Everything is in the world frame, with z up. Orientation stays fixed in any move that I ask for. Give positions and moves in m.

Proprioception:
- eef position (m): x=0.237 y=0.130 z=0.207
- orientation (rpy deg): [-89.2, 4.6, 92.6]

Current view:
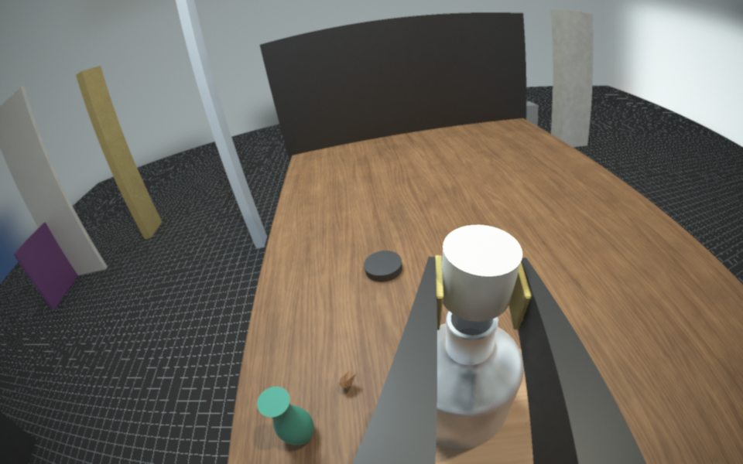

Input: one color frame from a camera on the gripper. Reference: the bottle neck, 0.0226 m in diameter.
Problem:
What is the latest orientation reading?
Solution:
[-89.2, 4.6, 92.6]
